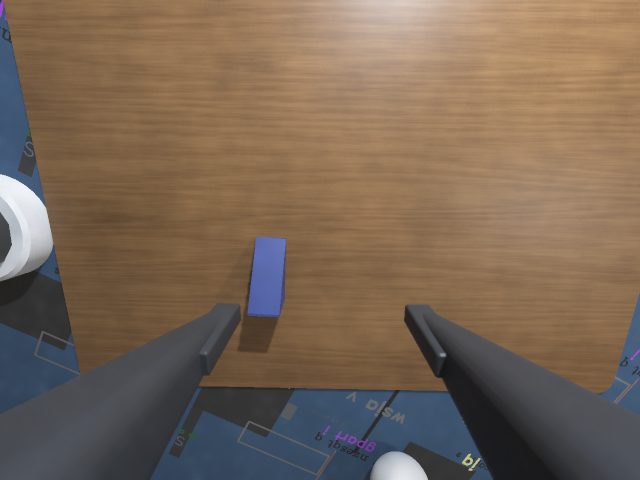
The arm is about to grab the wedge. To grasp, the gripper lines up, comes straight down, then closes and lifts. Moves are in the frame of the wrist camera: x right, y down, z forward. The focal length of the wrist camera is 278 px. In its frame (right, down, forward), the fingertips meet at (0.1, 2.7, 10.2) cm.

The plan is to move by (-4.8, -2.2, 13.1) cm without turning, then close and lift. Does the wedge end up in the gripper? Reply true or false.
false

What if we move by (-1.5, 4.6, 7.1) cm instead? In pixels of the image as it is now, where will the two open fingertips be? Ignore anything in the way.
(248, 355) and (345, 356)

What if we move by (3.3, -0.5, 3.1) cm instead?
(328, 284) and (453, 285)

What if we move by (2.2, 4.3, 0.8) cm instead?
(301, 416) and (453, 418)

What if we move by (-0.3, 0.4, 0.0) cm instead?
(231, 321) and (394, 323)
